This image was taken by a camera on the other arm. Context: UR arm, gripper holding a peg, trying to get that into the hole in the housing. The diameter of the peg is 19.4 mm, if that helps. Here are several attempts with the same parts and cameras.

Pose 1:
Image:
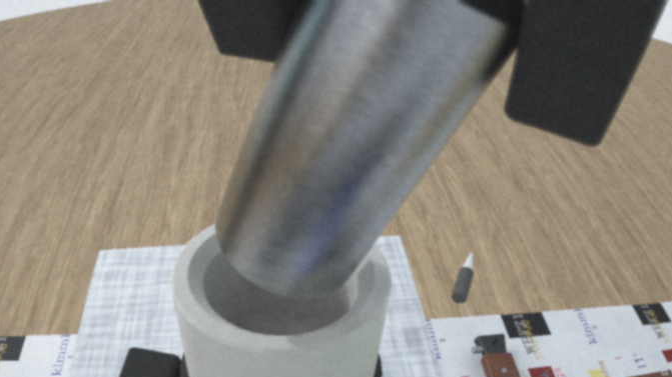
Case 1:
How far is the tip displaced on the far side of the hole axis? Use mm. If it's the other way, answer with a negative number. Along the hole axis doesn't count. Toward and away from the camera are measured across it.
0

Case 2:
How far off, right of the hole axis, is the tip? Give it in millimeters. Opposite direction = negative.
0

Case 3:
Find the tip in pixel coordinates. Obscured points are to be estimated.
(282, 246)

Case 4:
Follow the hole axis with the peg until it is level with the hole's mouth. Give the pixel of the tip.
(282, 265)

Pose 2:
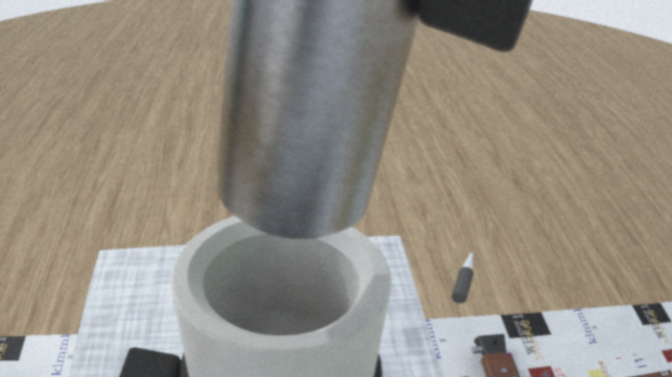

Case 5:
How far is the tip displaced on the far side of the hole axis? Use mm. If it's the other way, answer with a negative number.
2

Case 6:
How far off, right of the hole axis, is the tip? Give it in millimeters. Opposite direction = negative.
1

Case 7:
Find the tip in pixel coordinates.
(291, 201)

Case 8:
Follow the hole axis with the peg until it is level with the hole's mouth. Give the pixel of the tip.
(289, 259)

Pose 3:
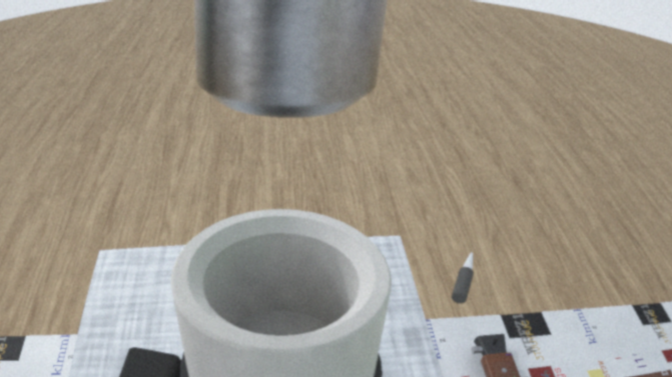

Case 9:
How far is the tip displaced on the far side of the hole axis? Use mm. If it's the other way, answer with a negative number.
0

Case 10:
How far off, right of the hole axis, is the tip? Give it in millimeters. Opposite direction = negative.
0

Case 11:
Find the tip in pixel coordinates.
(285, 91)

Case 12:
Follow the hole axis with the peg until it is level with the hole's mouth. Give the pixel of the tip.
(281, 267)

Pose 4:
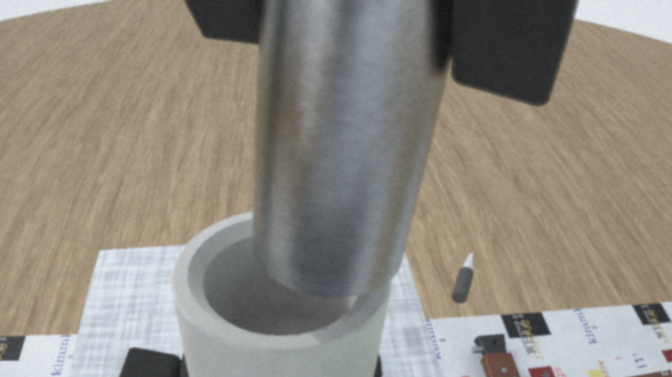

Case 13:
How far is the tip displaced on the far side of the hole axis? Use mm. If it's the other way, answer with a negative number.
-1

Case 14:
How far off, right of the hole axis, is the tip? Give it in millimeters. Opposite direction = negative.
6

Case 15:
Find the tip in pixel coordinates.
(326, 256)

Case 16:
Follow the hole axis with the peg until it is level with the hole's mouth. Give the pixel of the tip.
(324, 275)

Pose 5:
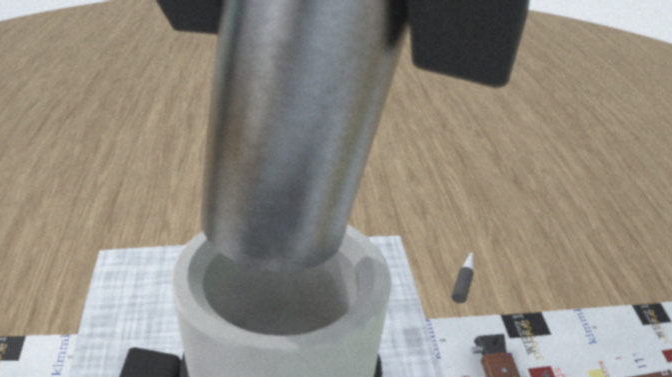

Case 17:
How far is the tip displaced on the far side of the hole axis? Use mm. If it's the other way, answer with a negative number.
3

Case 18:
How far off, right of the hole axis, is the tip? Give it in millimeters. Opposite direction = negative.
-1

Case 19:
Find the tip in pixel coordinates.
(270, 232)

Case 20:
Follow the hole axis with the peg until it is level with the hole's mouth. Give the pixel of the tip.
(270, 256)

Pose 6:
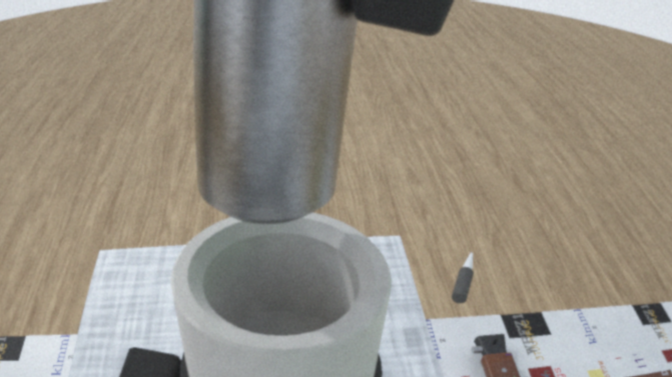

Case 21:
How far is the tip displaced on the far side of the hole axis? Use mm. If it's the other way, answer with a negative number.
9

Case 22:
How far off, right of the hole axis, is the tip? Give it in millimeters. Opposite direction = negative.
-2

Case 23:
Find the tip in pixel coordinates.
(266, 193)

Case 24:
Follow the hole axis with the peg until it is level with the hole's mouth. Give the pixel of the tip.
(266, 231)

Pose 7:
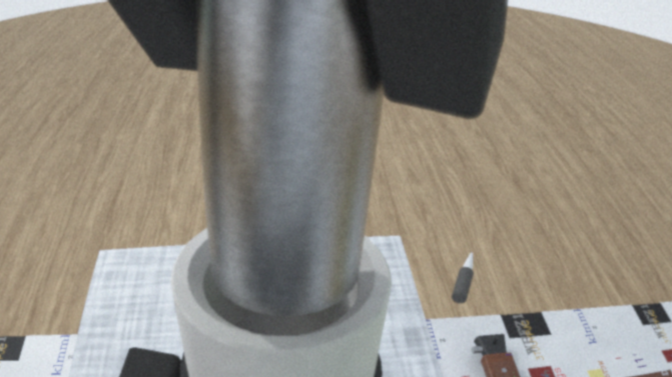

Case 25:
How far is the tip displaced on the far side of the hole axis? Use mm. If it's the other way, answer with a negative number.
-2

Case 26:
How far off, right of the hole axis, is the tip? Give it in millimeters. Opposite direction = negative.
1

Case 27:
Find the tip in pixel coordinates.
(285, 275)

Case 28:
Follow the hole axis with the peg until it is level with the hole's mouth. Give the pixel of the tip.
(285, 277)

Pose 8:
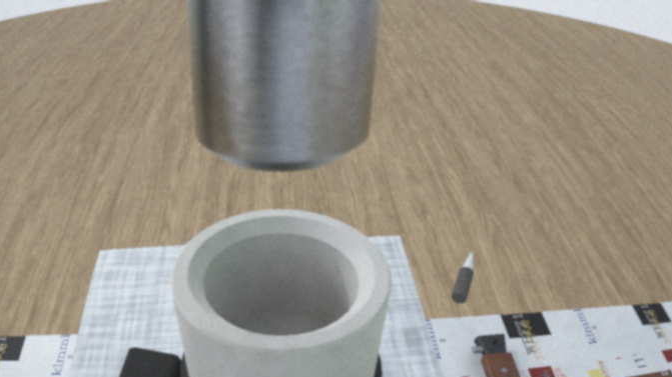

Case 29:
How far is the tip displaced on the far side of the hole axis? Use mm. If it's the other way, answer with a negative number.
-1

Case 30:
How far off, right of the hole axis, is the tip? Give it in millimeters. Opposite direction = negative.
0

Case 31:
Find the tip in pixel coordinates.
(282, 141)

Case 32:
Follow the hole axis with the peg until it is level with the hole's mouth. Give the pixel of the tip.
(280, 272)
